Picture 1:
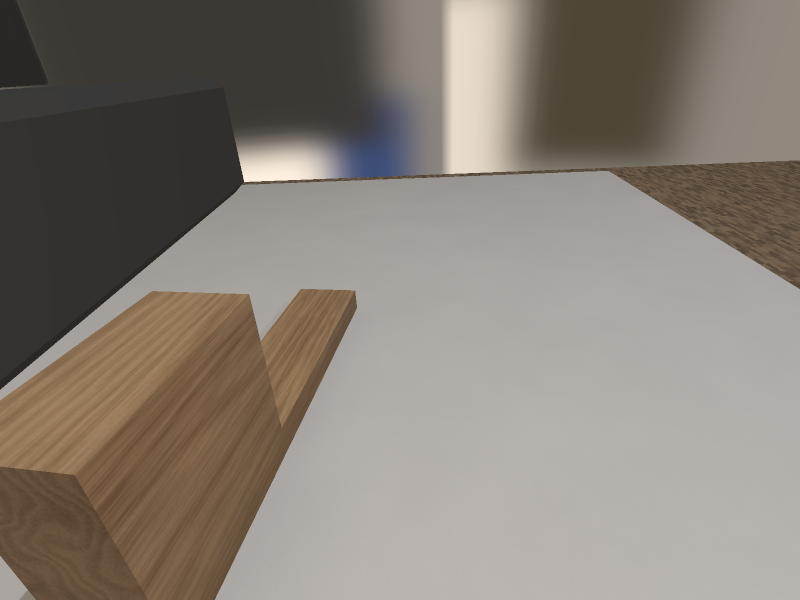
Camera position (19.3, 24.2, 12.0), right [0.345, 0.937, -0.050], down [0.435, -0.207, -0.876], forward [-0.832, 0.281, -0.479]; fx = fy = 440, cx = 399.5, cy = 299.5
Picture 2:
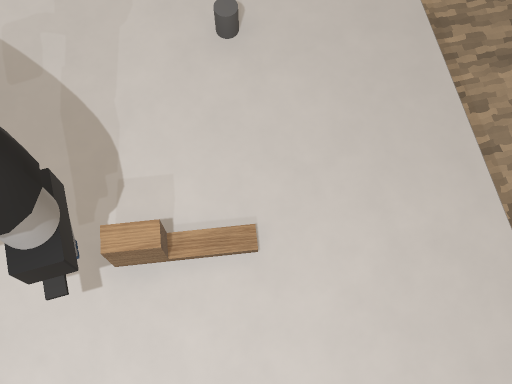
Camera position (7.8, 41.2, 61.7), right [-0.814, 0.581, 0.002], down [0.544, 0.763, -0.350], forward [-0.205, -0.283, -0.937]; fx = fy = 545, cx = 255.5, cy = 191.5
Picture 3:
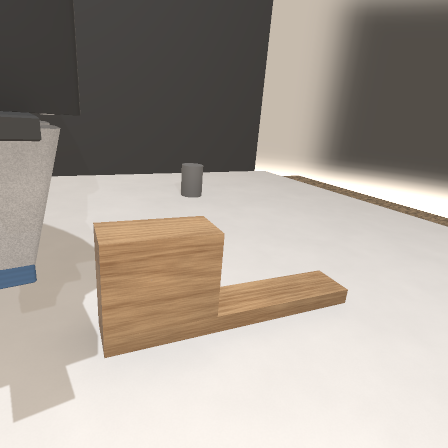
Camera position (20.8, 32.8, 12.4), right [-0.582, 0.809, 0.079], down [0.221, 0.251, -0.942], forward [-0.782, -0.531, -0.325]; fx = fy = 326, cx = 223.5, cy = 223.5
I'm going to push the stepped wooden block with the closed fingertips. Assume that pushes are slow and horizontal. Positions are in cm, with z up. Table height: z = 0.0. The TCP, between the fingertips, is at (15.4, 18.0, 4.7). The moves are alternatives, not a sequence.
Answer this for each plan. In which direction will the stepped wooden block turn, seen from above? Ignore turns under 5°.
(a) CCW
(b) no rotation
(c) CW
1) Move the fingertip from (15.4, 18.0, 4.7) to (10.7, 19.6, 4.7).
b
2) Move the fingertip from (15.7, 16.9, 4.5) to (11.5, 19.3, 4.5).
b
